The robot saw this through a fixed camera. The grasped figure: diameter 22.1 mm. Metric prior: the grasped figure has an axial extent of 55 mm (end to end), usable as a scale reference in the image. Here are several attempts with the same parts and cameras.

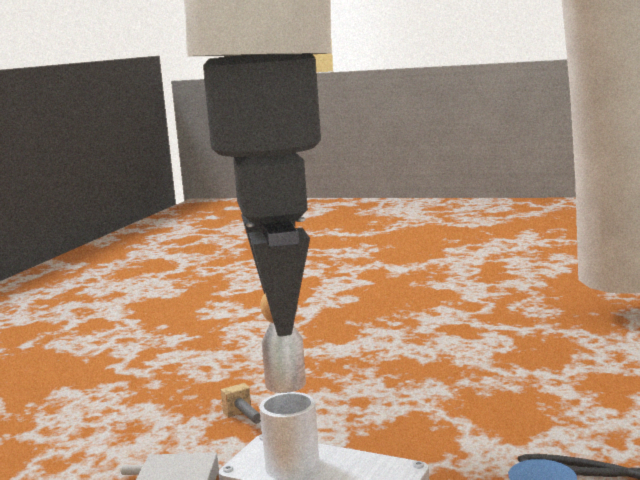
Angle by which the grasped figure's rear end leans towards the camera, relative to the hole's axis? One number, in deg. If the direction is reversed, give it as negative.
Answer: 0
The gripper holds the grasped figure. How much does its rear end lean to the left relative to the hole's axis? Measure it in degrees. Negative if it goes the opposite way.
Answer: 0

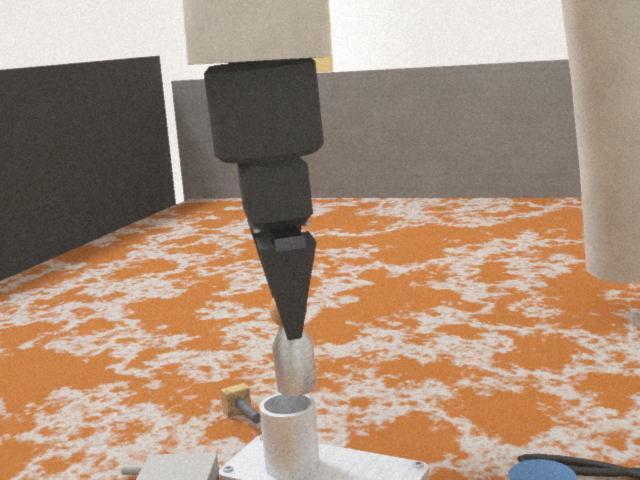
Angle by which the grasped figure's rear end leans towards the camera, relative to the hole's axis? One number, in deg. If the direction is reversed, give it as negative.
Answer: 0
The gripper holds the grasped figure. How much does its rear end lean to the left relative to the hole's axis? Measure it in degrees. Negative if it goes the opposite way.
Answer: 2
